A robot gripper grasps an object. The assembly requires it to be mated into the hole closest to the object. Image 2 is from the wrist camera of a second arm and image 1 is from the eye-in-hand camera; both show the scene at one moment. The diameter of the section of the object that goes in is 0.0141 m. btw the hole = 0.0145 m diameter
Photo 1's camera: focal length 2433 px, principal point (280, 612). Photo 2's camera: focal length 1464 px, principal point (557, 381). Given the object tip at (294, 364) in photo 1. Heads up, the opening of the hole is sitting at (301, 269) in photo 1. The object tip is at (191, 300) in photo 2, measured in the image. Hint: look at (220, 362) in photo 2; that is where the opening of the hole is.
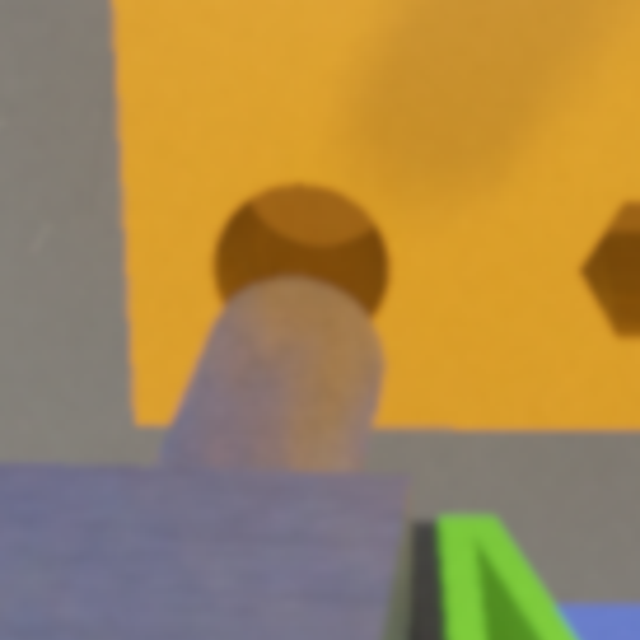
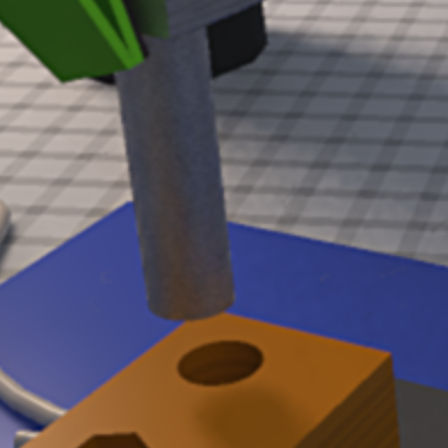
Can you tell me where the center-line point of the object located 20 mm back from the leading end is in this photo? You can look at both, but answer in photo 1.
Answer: (261, 466)

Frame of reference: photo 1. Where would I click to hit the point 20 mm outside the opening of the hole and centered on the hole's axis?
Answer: (283, 360)

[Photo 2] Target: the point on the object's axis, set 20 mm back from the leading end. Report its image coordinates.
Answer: (177, 188)

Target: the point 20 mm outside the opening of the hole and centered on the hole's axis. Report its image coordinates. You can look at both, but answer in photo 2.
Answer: (203, 257)

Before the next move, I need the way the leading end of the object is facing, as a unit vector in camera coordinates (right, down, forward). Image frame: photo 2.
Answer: [-0.02, 0.86, 0.51]

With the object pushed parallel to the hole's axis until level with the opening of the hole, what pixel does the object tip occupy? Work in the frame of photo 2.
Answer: (201, 358)

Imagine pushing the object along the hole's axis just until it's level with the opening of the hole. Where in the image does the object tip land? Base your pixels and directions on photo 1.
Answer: (303, 313)

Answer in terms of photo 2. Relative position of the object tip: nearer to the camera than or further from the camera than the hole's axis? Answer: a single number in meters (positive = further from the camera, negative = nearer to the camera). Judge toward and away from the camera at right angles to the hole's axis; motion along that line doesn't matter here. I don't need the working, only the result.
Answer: 0.002

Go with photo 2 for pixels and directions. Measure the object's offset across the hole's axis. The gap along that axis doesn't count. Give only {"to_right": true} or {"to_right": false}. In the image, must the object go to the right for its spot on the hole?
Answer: {"to_right": true}

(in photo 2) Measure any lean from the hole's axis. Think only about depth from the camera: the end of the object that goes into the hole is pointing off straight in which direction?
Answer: Toward the camera
